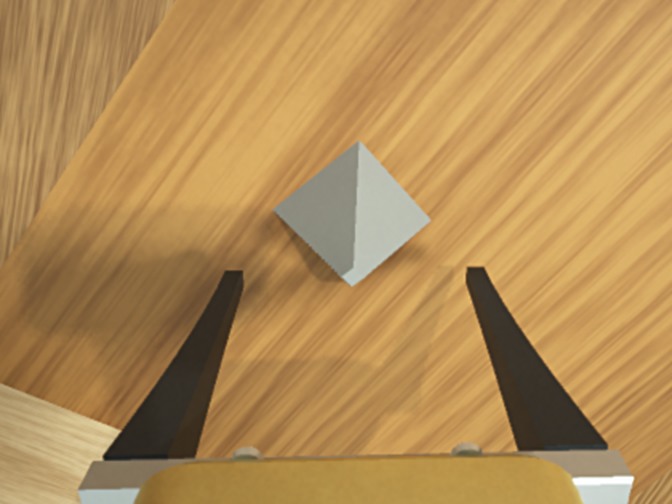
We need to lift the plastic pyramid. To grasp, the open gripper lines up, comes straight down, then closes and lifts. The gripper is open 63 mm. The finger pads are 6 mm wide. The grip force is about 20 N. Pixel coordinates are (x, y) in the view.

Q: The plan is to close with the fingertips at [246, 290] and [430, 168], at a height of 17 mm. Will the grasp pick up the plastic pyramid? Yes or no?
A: Yes
